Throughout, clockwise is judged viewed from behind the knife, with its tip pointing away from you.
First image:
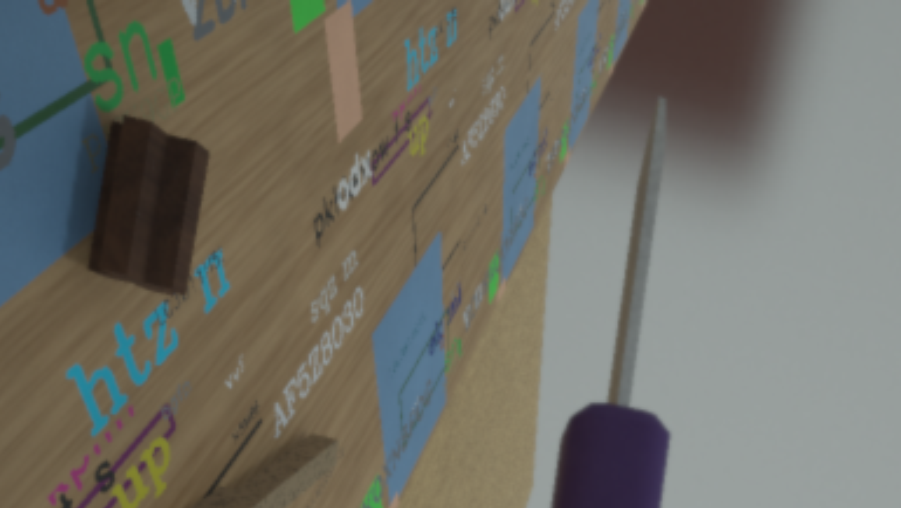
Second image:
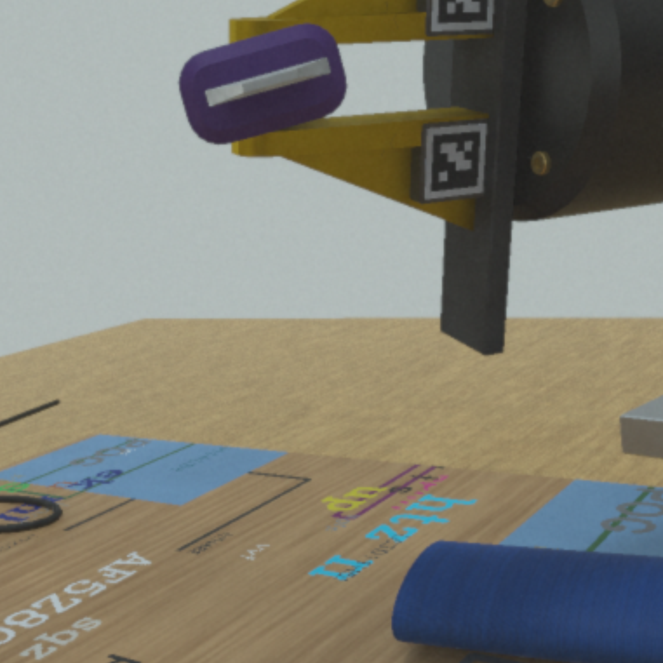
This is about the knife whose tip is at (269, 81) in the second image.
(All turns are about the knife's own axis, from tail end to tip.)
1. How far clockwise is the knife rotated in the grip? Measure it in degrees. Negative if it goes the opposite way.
15
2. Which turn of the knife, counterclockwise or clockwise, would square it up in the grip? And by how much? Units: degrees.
15° counterclockwise
